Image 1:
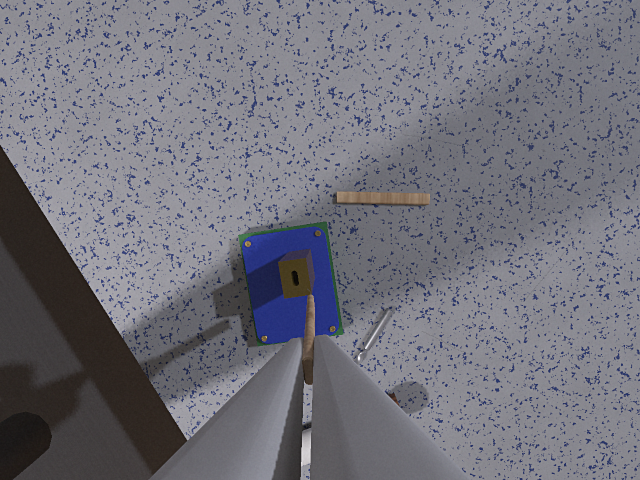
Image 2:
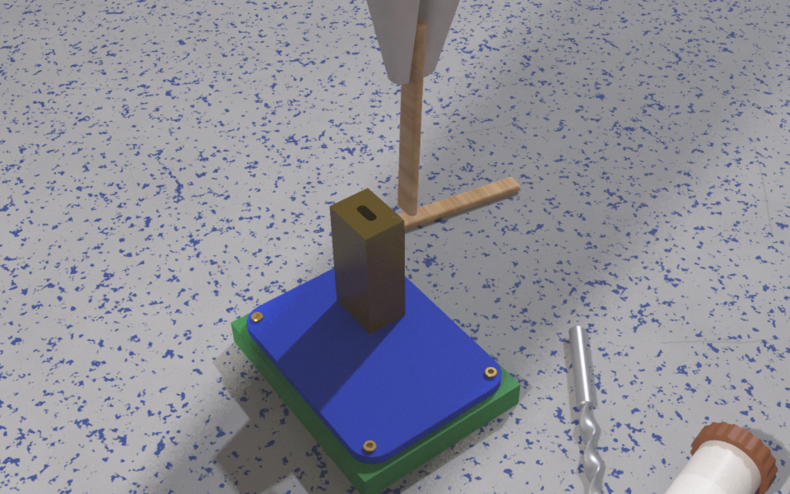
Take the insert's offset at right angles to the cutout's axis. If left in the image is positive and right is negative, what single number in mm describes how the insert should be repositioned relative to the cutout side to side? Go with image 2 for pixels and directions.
+14.1 mm
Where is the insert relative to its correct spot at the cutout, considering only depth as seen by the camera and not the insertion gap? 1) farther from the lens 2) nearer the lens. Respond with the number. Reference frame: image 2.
2
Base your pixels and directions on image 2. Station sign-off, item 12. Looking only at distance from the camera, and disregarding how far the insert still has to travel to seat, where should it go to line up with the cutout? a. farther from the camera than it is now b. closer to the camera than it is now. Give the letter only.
a
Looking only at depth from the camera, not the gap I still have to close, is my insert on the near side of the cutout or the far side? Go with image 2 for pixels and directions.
It's on the near side.
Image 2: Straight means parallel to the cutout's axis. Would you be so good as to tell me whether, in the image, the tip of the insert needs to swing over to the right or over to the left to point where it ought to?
It needs to swing 2° over to the right.
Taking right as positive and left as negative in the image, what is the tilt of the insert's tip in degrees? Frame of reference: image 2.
-2°
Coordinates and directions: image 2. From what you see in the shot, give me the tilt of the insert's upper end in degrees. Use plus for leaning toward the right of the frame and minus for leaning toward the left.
2°
